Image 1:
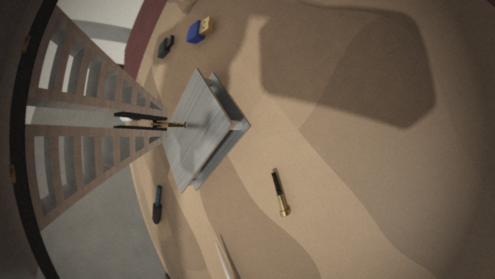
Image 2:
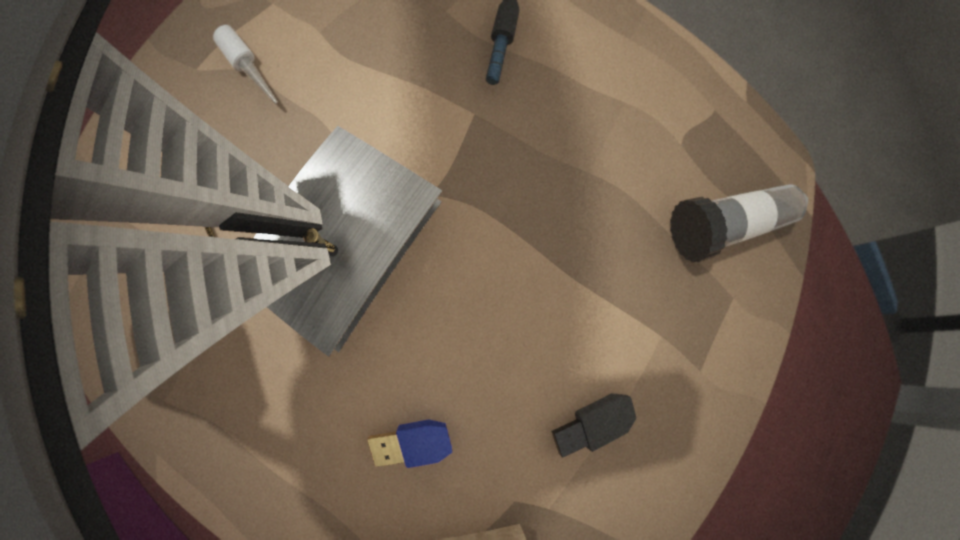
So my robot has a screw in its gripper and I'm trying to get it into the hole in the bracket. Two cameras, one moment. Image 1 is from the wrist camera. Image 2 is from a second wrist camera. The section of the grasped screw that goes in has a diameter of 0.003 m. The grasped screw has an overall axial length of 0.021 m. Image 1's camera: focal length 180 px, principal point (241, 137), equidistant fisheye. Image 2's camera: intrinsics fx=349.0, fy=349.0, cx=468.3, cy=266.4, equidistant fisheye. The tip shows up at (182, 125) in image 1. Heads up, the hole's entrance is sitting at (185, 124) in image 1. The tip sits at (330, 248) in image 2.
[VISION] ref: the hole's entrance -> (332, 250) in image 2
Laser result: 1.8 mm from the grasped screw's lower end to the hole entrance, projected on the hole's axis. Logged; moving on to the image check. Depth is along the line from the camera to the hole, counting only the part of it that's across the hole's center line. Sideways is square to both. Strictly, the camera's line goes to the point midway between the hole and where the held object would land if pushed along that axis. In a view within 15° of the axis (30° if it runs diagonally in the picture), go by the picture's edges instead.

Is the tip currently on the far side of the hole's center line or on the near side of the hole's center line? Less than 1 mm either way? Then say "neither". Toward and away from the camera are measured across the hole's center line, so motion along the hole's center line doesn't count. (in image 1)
neither
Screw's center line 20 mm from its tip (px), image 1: (153, 124)
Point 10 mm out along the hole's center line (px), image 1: (171, 124)
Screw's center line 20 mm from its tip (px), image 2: (311, 236)
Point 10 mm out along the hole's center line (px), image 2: (323, 245)
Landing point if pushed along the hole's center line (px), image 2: (332, 249)
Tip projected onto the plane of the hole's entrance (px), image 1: (185, 125)
